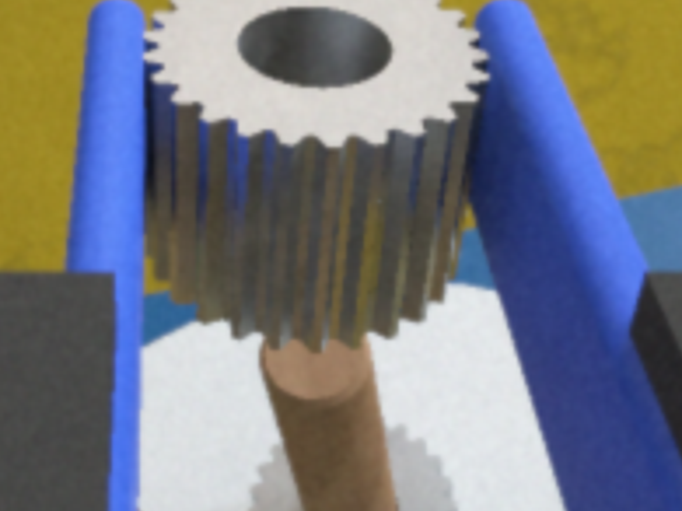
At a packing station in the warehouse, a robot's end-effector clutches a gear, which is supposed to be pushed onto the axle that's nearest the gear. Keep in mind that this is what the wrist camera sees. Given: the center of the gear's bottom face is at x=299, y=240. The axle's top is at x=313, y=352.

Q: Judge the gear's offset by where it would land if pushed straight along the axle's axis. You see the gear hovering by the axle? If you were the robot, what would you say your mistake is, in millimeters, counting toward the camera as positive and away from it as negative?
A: +3.2 mm
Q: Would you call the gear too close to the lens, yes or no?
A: Yes
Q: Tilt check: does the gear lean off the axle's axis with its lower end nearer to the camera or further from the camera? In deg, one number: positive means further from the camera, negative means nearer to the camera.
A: -16
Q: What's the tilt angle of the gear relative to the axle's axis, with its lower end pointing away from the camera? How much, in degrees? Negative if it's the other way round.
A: -16
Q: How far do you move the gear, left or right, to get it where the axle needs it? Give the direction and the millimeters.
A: 1.0 mm left
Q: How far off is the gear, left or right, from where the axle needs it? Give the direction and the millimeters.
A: 1.0 mm right
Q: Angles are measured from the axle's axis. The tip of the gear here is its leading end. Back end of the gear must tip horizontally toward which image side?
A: Left
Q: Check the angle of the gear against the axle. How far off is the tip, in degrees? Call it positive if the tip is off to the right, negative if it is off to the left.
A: -13°
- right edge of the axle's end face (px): x=362, y=342
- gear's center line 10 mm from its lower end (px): x=307, y=141
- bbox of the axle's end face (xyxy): [264, 309, 363, 398]
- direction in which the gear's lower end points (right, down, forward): [0.00, 0.83, 0.55]
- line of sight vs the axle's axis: 28°
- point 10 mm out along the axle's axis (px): x=302, y=301
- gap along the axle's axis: 25.2 mm
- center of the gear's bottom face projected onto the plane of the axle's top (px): x=330, y=380
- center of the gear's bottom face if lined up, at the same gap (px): x=280, y=211
